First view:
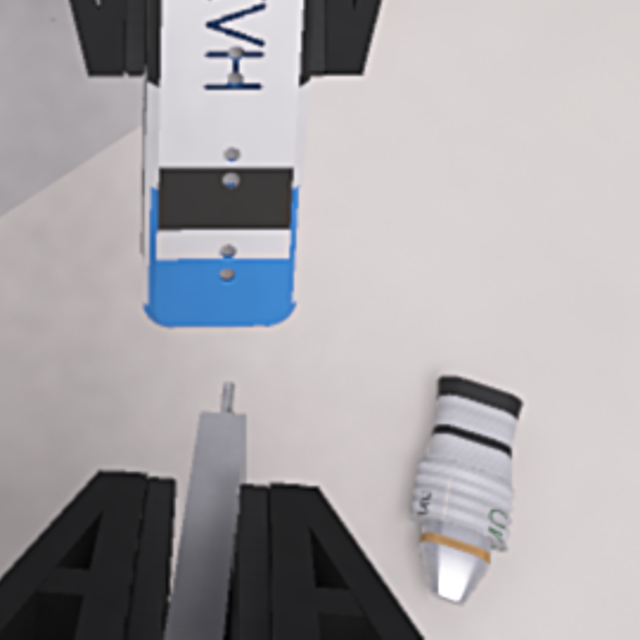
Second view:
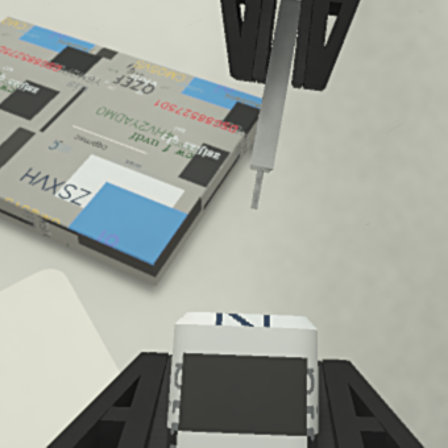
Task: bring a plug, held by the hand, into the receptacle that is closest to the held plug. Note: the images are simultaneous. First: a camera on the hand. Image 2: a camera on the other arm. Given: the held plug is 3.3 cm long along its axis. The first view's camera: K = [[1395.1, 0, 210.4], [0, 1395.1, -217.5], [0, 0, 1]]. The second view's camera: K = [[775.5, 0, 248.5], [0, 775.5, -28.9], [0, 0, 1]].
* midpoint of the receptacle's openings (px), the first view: (227, 264)
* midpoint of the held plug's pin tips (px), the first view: (229, 401)
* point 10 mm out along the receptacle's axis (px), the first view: (236, 337)
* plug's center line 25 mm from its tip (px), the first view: (199, 636)
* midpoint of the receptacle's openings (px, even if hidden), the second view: (242, 327)
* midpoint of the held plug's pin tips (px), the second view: (253, 208)
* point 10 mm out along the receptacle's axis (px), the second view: (245, 253)
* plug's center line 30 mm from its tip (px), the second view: (287, 22)
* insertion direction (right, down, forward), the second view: [-0.04, 0.89, -0.45]
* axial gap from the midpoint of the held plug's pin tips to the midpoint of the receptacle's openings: 17 mm
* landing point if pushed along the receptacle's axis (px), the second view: (250, 327)
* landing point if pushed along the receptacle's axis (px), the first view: (216, 272)
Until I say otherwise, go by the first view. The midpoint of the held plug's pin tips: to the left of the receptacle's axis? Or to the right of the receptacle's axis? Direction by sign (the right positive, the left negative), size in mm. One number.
-1
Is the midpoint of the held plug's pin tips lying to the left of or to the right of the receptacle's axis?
left
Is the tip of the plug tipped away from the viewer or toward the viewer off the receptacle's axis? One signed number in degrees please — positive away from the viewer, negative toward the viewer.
9
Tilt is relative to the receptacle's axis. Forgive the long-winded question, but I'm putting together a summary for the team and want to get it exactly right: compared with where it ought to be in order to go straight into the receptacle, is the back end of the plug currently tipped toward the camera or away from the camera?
Toward
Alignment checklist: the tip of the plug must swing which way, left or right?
left
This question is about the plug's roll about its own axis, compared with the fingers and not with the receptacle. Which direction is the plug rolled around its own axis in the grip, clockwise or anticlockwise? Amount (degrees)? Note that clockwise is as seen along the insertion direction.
anticlockwise, 3°
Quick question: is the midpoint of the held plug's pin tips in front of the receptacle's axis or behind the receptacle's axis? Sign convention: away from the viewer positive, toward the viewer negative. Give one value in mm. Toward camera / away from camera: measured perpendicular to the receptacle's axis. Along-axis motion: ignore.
1
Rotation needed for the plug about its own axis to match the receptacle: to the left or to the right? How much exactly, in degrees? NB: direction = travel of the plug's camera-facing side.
right, 2°
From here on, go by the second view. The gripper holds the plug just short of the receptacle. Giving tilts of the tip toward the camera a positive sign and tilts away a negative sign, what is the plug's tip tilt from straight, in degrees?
-8°
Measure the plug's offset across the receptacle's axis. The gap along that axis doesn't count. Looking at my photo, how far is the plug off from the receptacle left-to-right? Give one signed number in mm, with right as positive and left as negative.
+1 mm
